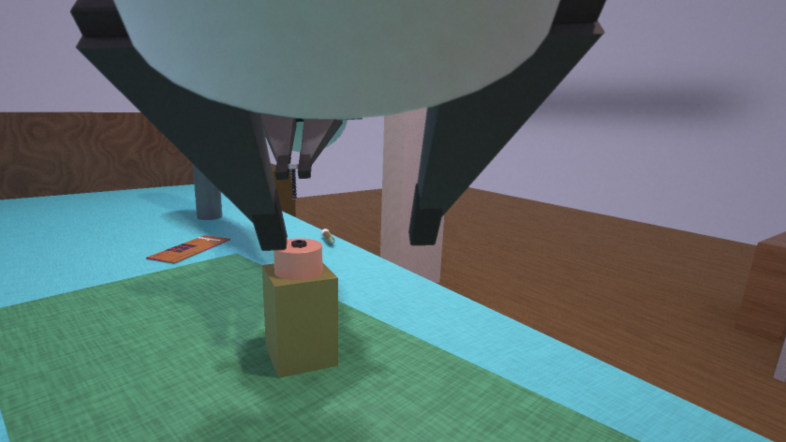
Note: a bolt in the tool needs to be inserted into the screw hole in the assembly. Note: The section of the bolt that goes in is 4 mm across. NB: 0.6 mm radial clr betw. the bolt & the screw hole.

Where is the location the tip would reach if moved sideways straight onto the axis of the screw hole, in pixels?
x=298, y=199
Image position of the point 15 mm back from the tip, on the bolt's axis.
x=293, y=178
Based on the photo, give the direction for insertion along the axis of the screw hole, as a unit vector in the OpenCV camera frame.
[-0.01, 0.96, 0.28]
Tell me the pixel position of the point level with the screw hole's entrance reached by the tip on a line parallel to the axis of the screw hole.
x=295, y=241
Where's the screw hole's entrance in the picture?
x=299, y=241
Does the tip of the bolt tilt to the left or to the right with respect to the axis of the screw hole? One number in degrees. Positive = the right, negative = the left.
1.3
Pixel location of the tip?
x=294, y=199
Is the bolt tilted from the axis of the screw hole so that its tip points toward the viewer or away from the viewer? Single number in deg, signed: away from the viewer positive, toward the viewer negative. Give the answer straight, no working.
-11.3
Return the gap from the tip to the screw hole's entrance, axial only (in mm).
31.9
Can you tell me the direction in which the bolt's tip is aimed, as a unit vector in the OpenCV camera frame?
[0.04, 0.99, 0.09]
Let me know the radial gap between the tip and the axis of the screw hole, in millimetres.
2.4
